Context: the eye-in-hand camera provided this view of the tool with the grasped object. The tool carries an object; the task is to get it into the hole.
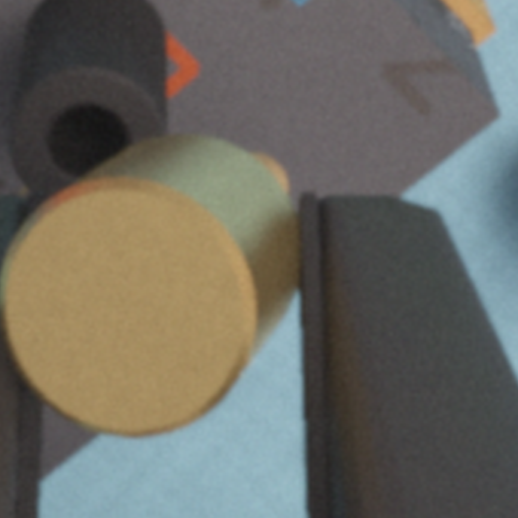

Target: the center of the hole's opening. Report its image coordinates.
(87, 144)
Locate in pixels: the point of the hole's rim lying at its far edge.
(87, 180)
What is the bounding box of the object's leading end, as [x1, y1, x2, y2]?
[219, 151, 289, 221]
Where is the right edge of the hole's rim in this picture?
(127, 144)
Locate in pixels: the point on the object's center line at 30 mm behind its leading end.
(137, 297)
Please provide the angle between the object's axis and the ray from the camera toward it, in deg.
15°
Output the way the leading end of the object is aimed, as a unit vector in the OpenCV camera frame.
[0.22, -0.09, 0.97]
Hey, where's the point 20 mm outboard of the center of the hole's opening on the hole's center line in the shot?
(74, 284)
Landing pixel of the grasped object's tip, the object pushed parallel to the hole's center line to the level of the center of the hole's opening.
(248, 114)
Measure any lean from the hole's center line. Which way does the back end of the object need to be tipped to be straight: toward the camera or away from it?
The back end needs to be tipped away from the camera.
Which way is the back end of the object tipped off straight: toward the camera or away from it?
The back end is tipped toward the camera.
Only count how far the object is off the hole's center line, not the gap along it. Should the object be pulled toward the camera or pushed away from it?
pushed
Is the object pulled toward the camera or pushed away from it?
pulled
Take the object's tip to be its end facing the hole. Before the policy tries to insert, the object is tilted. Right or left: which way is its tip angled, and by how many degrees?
Right, 13 degrees
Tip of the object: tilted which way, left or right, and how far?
13° to the right
